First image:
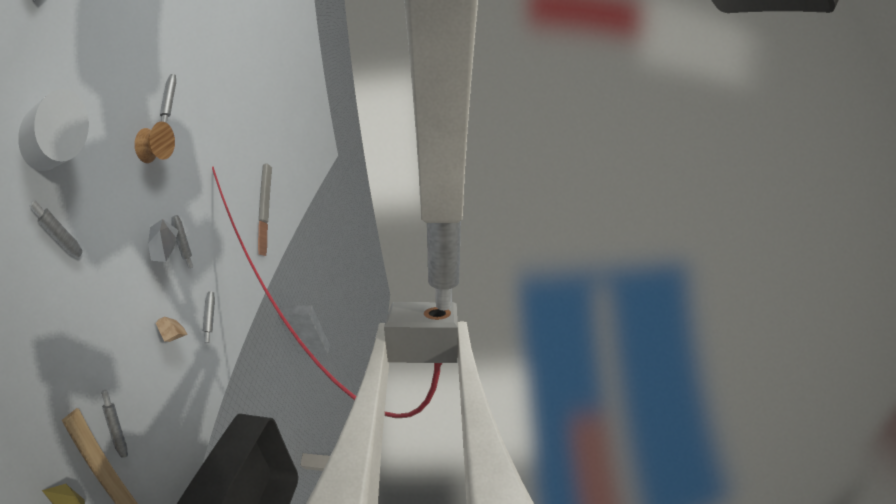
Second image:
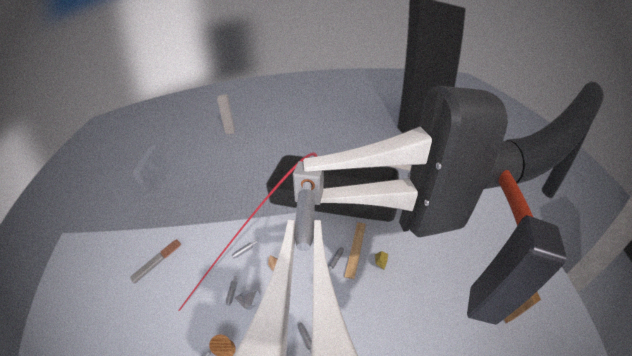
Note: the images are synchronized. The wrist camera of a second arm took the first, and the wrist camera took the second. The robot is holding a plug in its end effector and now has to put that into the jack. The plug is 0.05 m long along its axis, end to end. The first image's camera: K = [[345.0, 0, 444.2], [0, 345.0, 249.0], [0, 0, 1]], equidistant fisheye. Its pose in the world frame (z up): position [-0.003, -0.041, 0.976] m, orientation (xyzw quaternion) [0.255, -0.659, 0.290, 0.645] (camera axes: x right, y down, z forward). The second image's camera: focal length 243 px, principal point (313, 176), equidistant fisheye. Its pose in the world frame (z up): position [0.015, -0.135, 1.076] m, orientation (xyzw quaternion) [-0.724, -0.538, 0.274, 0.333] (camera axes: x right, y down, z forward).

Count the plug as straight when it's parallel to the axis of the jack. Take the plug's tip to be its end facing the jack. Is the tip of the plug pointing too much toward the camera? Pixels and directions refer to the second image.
No
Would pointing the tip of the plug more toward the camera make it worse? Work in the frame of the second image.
No
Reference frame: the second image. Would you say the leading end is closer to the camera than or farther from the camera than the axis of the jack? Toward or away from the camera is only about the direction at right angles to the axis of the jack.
Closer
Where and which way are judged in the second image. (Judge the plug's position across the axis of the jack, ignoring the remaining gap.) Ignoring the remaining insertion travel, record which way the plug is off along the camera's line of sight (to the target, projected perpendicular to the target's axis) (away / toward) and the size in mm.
Toward, 2 mm
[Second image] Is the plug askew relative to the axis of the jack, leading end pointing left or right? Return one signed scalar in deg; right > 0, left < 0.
-10
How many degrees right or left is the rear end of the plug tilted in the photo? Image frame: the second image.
10° right.
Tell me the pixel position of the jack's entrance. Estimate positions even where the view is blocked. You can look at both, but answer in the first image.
(437, 313)
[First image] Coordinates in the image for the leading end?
(443, 307)
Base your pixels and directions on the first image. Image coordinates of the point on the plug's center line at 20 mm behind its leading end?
(443, 257)
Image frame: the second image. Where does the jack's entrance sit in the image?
(307, 184)
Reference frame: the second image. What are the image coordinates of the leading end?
(307, 184)
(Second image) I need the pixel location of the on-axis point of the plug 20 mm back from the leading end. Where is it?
(305, 205)
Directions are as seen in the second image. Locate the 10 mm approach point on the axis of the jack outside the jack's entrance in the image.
(304, 194)
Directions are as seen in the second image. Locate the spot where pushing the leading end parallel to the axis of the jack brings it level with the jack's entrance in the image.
(307, 182)
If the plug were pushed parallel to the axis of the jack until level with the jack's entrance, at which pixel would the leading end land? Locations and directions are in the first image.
(443, 313)
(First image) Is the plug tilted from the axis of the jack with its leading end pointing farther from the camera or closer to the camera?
Farther
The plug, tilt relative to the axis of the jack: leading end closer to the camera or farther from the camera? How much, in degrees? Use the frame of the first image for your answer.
11 deg farther
